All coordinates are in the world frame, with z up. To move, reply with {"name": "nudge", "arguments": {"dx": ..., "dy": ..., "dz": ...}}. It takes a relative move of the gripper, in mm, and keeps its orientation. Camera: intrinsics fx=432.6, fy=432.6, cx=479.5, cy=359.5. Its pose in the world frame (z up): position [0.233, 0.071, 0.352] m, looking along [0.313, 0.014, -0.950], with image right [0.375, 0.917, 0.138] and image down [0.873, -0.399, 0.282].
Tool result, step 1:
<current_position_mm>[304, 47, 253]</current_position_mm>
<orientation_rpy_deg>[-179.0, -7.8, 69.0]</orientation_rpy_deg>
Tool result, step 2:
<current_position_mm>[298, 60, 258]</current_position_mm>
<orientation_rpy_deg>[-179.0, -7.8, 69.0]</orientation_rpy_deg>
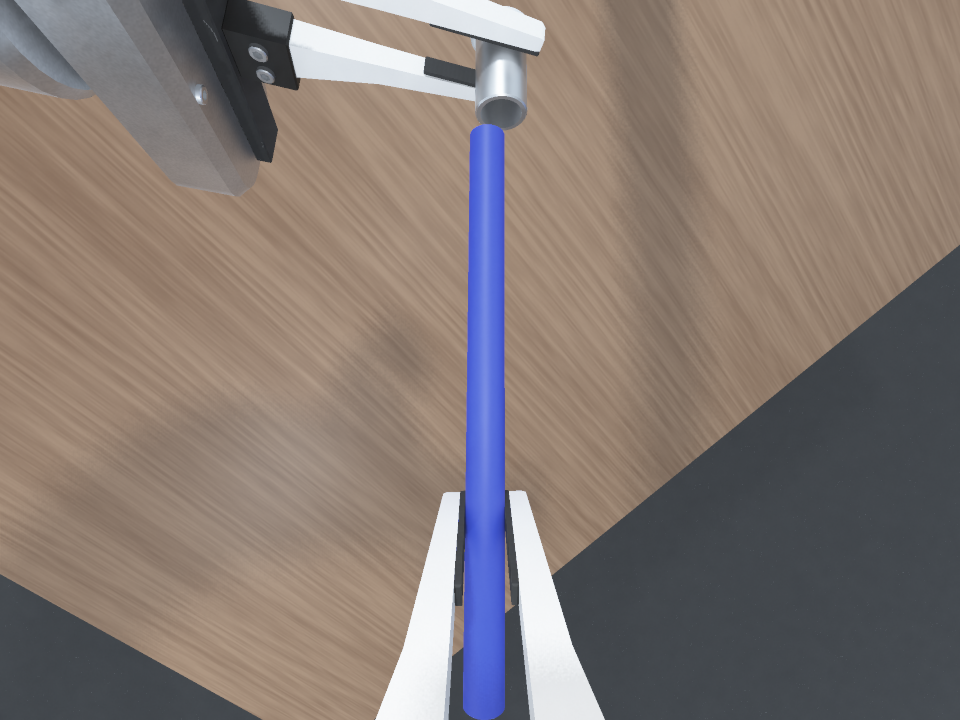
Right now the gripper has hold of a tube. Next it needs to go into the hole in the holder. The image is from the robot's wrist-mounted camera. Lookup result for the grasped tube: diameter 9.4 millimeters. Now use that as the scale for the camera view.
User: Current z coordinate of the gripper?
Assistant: 258

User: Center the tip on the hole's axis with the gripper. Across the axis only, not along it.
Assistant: {"name": "nudge", "arguments": {"dx": 3, "dy": 3, "dz": -3}}

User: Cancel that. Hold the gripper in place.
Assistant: {"name": "nudge", "arguments": {"dx": 0, "dy": 0, "dz": 0}}

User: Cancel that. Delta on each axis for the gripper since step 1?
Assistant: [-6, 13, 5]
